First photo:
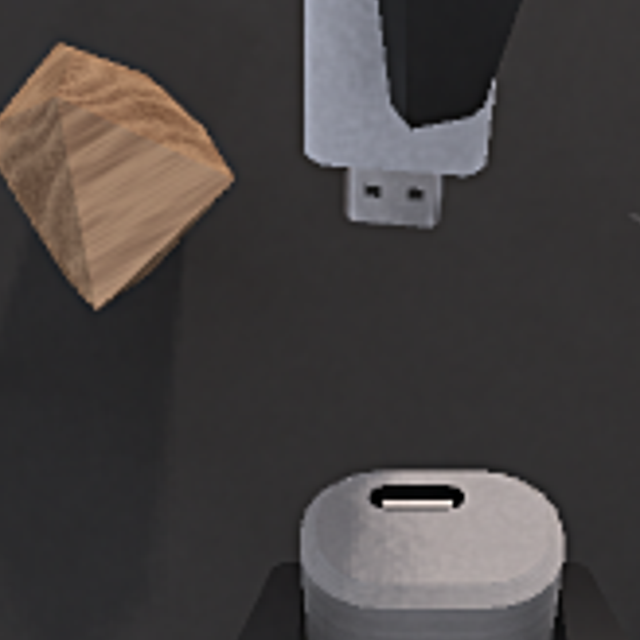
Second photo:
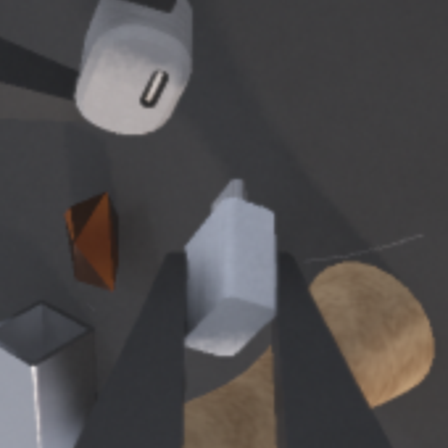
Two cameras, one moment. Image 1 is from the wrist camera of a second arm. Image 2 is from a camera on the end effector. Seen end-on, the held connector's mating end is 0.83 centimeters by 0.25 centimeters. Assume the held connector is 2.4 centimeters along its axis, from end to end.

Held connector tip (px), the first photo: (392, 218)
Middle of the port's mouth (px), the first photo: (417, 497)
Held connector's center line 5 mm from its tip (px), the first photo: (395, 167)
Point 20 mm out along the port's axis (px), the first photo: (420, 325)
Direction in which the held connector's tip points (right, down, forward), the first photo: [-0.05, 0.70, 0.71]
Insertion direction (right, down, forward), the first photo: [0.00, 0.70, 0.72]
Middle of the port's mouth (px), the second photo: (154, 89)
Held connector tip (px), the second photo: (228, 194)
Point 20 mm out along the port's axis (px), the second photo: (147, 171)
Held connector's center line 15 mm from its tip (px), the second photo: (228, 272)
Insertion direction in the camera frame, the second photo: [0.00, -0.72, 0.70]
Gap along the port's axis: 22 mm
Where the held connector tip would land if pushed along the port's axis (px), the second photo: (226, 102)
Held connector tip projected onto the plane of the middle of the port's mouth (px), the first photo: (392, 407)
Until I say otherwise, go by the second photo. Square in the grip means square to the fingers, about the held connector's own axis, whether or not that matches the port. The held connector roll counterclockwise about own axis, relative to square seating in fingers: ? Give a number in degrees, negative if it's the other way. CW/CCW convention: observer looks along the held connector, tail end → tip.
-26
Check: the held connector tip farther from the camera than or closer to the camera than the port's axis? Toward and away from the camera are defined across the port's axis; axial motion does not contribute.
Farther
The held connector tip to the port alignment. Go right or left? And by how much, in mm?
13 mm left
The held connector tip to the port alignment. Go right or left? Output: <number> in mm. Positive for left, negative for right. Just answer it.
13
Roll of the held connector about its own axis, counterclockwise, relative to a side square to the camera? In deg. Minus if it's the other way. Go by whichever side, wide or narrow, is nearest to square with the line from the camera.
-28
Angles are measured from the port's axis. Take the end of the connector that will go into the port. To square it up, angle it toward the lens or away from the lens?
Away from the lens
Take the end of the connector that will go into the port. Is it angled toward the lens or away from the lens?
Toward the lens
